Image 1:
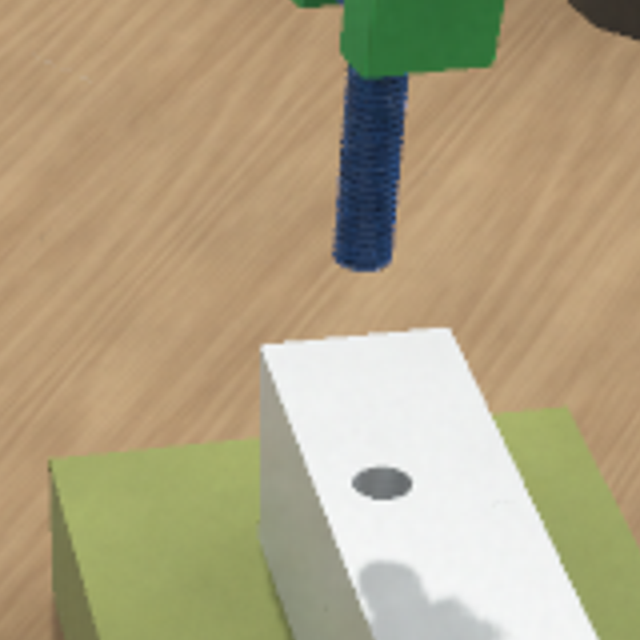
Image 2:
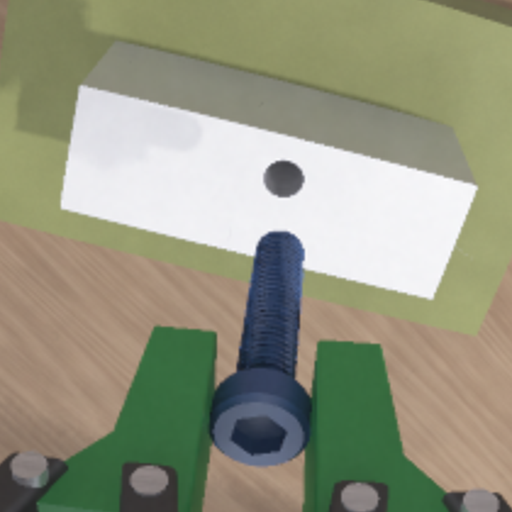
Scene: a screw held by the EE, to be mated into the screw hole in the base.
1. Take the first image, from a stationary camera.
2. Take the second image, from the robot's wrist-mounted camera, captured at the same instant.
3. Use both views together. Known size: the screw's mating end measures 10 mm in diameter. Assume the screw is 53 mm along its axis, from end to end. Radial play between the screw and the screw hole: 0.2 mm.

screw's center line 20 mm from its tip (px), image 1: (371, 148)
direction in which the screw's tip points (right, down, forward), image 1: [-0.09, 0.81, 0.58]
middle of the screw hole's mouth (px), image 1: (382, 483)
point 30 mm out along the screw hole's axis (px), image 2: (279, 236)
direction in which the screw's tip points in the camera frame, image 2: [0.09, -0.49, 0.86]
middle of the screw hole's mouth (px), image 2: (283, 179)
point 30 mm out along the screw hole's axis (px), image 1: (387, 330)
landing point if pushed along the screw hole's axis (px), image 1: (356, 488)
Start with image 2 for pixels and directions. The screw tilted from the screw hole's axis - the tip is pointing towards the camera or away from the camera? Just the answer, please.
towards
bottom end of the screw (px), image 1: (362, 258)
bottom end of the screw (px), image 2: (280, 249)
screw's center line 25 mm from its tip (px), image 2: (271, 324)
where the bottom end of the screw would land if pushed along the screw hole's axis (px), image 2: (286, 161)
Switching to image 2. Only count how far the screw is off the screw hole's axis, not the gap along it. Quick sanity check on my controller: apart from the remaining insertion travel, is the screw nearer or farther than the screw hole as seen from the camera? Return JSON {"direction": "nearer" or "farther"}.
{"direction": "nearer"}
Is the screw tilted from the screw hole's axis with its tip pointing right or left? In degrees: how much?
1.3 degrees right
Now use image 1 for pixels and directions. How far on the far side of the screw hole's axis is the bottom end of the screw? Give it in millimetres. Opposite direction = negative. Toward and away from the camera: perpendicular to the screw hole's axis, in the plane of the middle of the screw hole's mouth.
-1.8
